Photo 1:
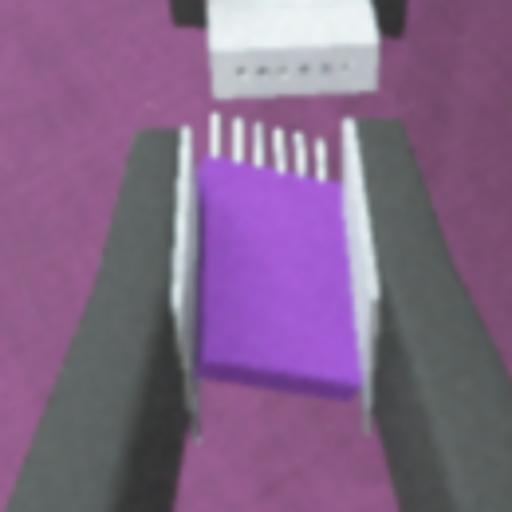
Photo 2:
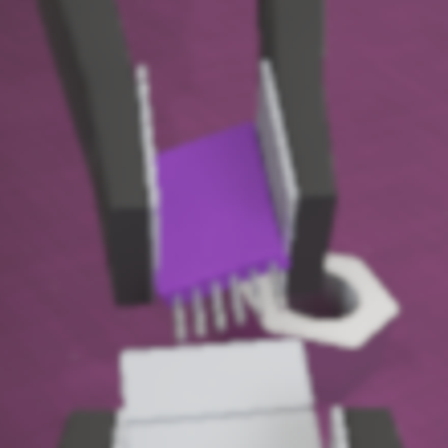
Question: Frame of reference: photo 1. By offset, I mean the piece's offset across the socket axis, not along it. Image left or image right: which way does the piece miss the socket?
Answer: Image left
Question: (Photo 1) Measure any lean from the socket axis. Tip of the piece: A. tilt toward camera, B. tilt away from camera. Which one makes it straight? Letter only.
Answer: B
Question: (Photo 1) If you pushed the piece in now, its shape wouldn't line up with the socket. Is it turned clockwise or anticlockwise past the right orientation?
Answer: It's turned clockwise past it.
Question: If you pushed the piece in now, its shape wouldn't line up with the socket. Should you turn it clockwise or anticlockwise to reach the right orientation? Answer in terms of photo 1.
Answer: Turn it anticlockwise.
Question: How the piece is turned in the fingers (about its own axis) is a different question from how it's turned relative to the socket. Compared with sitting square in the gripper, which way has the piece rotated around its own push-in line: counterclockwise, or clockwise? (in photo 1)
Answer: It has rotated clockwise, by 21.5 degrees.
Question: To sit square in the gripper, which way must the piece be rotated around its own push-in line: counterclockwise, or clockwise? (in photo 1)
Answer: It must be rotated counterclockwise, by 21.5 degrees.
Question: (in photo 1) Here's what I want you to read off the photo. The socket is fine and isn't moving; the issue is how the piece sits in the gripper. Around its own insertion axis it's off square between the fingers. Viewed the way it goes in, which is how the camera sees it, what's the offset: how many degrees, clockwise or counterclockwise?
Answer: 21.5 degrees clockwise
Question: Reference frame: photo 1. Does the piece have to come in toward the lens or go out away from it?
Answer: in
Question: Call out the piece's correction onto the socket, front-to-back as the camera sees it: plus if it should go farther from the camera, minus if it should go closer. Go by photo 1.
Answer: -3.0 mm
